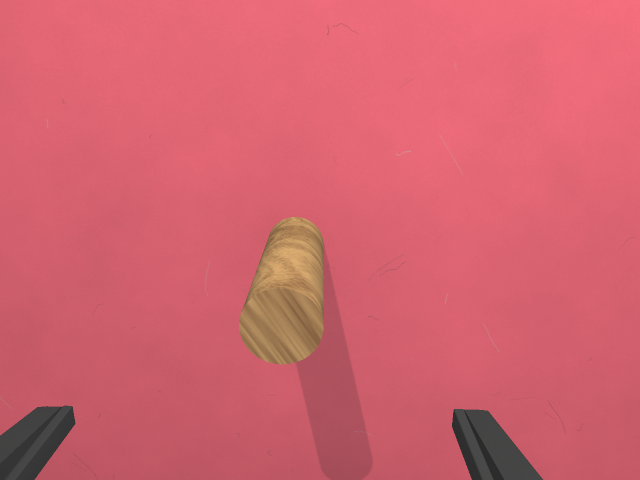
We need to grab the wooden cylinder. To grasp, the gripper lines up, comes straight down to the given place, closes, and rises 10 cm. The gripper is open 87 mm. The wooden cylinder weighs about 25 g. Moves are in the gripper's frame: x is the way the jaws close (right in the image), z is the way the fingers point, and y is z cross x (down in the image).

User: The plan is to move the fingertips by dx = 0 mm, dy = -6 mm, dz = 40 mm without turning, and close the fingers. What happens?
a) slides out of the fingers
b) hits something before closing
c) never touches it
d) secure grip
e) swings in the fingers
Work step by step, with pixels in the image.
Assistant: Open fingertips: (136, 313) and (421, 315)
Their height above the table: 79 mm
Way in: clear.
The fingers overlap it by 3 mm from their tips.
Width at the pads: 25 mm
Once gripped, the pads press on it about 5° from head-on.
Weight: about 25 g
Center of mass: (289, 276), 3 mm horizontally from the middle of where it's gripped
The pads can hold that.
Answer: d
